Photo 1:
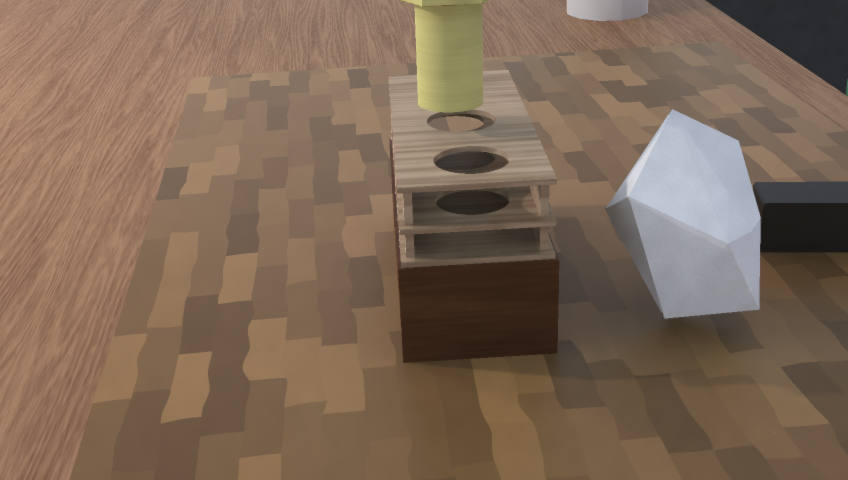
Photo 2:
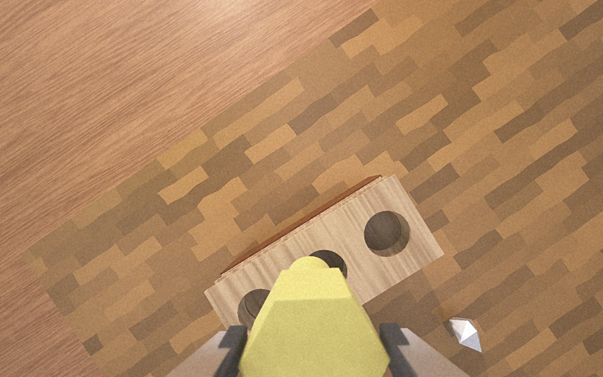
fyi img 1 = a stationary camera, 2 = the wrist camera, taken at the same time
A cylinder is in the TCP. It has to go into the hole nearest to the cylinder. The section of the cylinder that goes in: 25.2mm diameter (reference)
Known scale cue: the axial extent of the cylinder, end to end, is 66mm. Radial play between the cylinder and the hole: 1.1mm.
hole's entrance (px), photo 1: [461, 120]
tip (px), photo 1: [450, 102]
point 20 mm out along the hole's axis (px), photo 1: [460, 71]
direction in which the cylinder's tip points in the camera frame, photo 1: [0.03, 0.91, 0.41]
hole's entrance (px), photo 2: [324, 273]
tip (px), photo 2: [309, 279]
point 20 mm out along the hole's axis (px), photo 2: [326, 286]
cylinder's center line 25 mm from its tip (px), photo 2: [310, 299]
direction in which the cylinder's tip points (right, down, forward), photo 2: [-0.02, 0.02, 1.00]
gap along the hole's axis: 9.8 mm
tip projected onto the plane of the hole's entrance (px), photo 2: [309, 273]
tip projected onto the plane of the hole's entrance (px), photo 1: [451, 126]

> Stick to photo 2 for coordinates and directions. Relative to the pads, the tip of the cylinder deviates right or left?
left

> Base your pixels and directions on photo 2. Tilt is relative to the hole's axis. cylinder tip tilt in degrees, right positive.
-2

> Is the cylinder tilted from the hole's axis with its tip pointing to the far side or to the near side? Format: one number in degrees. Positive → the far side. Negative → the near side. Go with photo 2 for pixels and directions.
0
